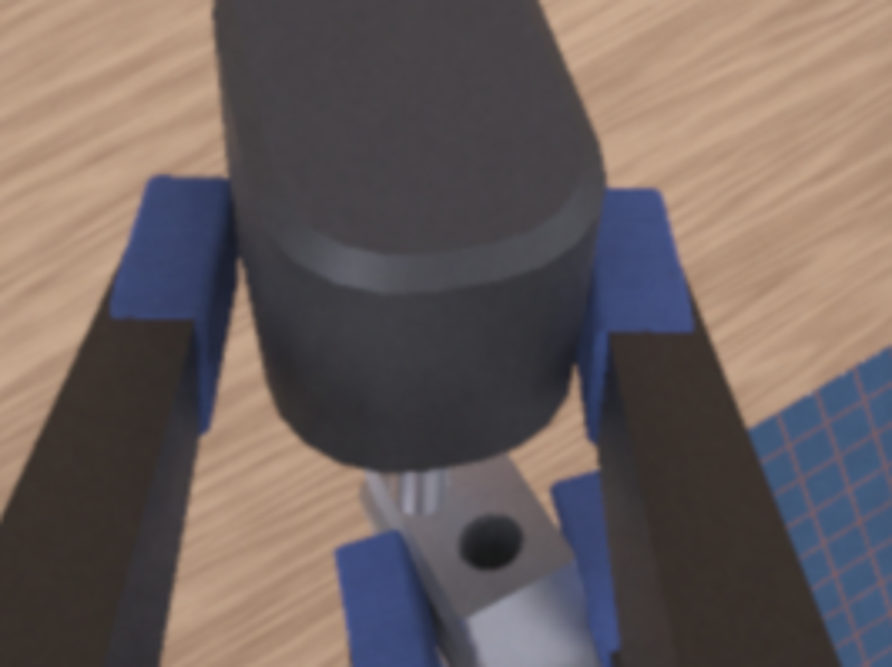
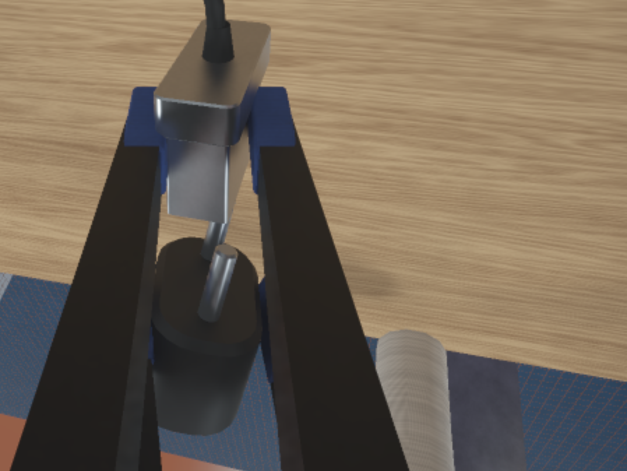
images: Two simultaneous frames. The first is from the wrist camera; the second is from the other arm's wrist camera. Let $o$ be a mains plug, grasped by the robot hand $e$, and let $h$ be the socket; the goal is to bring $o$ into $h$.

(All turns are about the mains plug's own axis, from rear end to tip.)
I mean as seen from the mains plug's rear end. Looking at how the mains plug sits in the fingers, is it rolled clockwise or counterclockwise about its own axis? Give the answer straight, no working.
Counterclockwise
